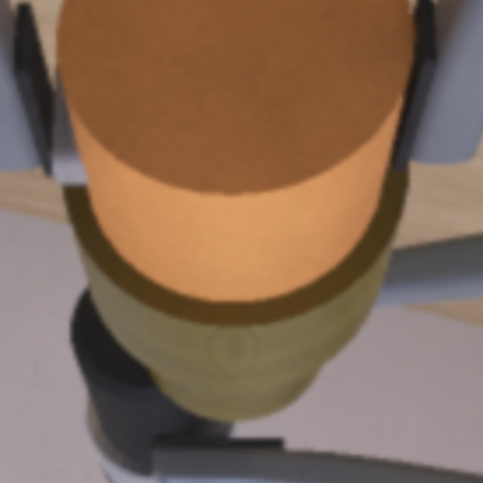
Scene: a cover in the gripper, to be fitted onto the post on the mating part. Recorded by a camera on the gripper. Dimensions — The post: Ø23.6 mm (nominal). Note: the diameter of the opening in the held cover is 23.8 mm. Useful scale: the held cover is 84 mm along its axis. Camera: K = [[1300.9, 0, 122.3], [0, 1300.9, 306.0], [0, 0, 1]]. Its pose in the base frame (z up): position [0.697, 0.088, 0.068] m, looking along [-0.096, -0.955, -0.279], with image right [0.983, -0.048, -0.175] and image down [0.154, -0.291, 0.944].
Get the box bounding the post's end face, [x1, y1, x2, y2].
[79, 265, 209, 387]
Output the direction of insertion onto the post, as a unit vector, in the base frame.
[0.04, -1.00, 0.04]
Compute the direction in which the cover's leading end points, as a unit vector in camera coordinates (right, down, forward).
[0.08, 0.34, 0.94]
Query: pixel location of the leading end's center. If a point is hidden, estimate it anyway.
(234, 330)
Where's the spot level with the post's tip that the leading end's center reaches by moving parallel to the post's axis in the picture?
(234, 336)
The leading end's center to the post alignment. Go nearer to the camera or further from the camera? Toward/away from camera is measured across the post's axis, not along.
further
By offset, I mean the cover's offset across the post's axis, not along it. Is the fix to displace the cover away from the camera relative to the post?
Yes
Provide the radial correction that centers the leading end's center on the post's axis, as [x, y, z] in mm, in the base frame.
[-14.0, -0.5, 0.4]
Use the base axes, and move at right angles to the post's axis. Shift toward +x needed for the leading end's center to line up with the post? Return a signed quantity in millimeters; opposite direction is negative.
-14.0
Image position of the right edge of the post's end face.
(209, 319)
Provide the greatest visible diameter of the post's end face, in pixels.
130 px
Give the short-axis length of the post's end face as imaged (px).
122 px
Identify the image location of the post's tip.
(144, 325)
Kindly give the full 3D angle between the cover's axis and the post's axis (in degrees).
0°
